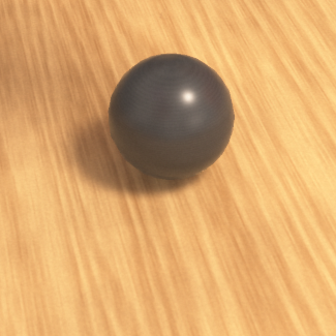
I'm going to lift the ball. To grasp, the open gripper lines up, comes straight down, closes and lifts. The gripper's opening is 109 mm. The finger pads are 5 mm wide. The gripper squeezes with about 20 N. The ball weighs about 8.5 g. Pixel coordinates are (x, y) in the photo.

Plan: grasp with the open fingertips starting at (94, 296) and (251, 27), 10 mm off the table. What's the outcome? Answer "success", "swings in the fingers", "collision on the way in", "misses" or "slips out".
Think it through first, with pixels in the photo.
Way in: clear.
The fingers overlap it by 20 mm from their tips.
Width at the pads: 29 mm
Once gripped, the pads press on it about 10° from head-on.
Weight: about 8.5 g
Center of mass: (171, 116), 4 mm horizontally from the middle of where it's gripped
The pads can hold that.
Answer: success
